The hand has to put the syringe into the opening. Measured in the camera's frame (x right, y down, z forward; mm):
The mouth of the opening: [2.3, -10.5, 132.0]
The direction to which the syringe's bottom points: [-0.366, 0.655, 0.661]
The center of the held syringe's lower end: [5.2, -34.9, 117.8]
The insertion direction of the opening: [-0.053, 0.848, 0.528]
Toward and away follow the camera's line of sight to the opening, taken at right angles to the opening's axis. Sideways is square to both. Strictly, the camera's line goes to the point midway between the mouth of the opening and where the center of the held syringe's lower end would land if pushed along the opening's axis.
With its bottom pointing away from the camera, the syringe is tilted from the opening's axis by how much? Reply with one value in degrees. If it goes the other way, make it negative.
12
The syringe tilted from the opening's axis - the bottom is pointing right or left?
Left
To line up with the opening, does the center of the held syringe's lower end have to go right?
No
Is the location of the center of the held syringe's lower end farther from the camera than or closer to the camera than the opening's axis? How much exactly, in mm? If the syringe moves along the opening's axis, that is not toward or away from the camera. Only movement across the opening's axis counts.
1.0 mm farther
